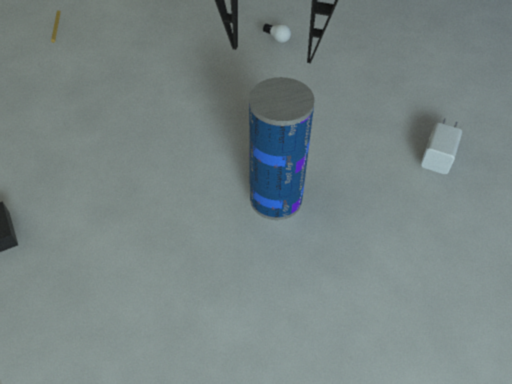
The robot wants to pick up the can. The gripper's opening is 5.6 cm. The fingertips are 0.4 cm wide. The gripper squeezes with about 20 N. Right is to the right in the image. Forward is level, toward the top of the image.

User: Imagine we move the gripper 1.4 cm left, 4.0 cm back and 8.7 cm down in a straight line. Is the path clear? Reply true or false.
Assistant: false
